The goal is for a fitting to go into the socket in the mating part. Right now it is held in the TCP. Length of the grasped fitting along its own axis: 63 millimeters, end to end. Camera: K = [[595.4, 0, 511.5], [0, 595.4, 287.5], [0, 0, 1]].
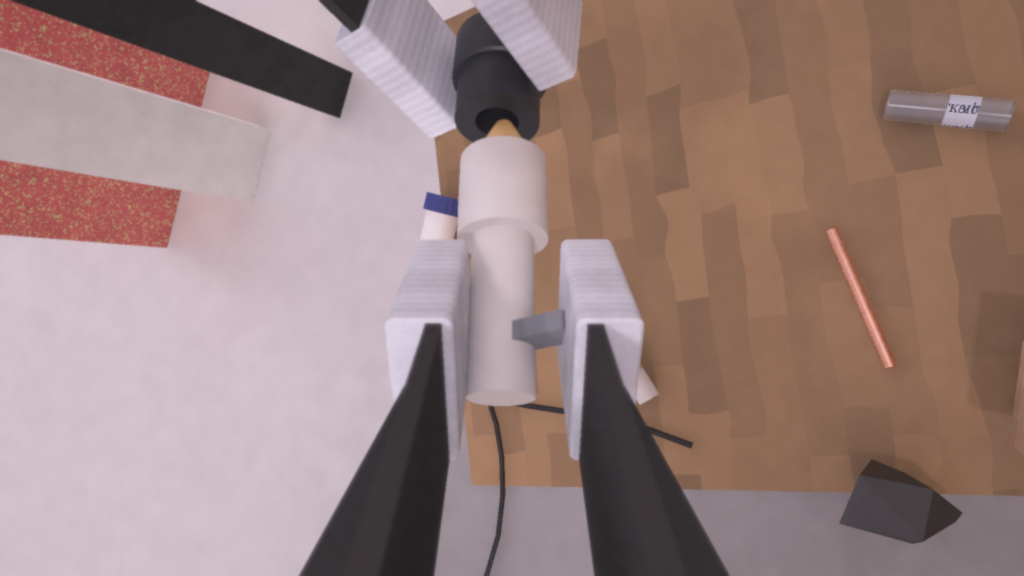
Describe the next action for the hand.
Tilt the fitting's back end 2° left, pivoting on its tip. Shift the fitting 1.6 mm left and 3.0 mm away from the camera. Then push it straight in.
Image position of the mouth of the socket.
(497, 122)
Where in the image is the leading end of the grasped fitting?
(503, 124)
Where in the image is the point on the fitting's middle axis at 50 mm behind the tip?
(501, 333)
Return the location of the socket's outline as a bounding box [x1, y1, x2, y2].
[475, 107, 518, 136]
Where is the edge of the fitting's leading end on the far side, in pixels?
(503, 130)
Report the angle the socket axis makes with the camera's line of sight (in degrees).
51°
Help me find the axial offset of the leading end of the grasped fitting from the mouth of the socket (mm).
2.9 mm
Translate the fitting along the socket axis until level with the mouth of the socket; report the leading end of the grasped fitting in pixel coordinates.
(504, 114)
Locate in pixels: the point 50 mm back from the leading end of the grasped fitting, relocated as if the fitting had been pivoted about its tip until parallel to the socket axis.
(491, 333)
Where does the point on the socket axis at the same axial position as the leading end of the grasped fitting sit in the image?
(496, 132)
